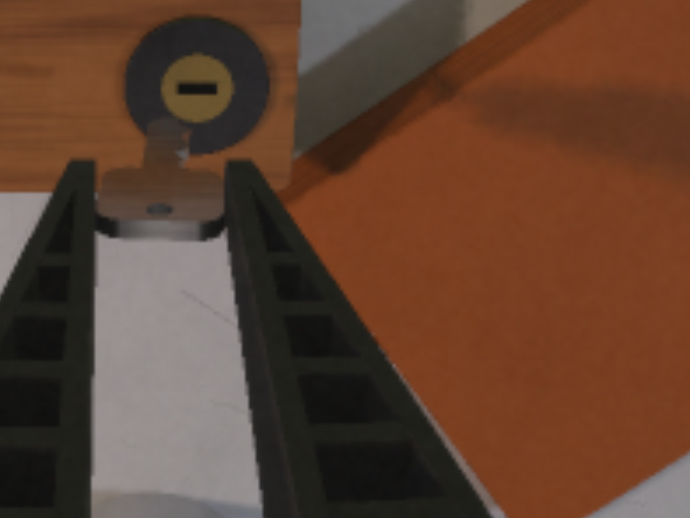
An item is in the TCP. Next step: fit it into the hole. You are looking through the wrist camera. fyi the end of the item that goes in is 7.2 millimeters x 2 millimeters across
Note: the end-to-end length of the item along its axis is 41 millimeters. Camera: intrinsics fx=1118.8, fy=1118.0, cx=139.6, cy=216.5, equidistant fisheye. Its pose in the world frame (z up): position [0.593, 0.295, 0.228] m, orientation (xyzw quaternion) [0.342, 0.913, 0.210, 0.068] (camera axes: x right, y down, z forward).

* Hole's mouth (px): (197, 88)
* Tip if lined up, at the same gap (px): (203, 117)
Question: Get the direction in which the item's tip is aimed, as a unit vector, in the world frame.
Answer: [-0.07, 0.05, -1.00]
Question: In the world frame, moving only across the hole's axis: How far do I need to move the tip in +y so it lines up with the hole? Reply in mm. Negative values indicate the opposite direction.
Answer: 3.0
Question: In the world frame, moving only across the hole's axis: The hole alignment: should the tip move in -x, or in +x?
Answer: -x
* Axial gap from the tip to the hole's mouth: 15.5 mm
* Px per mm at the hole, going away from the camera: 5.1
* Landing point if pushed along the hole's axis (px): (166, 93)
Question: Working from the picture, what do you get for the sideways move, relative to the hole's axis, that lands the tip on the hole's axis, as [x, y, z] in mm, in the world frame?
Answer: [-4.9, 3.0, 0.0]
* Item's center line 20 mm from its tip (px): (165, 169)
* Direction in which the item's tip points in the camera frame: [0.07, -0.44, 0.90]
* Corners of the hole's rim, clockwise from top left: (176, 82), (218, 82), (217, 94), (176, 94)
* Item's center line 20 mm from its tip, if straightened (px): (176, 168)
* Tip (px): (170, 122)
